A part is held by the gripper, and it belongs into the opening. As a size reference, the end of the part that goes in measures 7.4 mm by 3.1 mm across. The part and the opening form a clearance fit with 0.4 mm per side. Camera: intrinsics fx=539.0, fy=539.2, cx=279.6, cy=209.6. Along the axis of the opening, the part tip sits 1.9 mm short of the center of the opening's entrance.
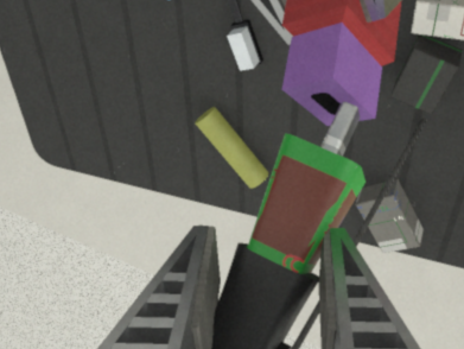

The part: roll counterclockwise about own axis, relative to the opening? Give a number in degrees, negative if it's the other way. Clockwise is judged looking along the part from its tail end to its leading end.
-29
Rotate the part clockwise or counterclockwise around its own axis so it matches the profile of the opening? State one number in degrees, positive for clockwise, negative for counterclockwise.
-29
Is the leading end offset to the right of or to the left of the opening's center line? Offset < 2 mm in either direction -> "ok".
Right
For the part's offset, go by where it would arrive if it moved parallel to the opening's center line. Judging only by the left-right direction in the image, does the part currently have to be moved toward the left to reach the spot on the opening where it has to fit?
Yes
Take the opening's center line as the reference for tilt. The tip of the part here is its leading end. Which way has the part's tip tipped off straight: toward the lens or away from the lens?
Toward the lens, by 14°.
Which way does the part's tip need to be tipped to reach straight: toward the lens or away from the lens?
Away from the lens, by 14°.
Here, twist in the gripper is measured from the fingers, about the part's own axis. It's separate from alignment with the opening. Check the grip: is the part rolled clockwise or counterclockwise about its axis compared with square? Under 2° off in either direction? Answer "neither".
Counterclockwise
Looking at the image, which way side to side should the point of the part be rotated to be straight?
Left
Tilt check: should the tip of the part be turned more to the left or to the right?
left
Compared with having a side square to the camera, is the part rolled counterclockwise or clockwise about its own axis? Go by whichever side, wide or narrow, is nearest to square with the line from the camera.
Counterclockwise
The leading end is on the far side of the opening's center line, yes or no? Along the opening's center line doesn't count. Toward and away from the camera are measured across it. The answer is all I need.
No
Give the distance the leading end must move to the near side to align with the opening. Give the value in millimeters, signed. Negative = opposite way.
-3
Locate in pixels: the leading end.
(351, 109)
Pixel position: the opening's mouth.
(329, 104)
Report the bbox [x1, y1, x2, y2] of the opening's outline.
[310, 92, 348, 115]
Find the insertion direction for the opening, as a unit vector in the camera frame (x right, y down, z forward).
[0.17, -0.95, 0.27]
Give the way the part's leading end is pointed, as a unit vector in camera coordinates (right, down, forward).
[0.42, -0.91, 0.00]
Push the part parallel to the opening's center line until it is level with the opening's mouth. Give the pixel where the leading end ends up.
(352, 99)
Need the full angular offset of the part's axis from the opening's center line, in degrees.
21°
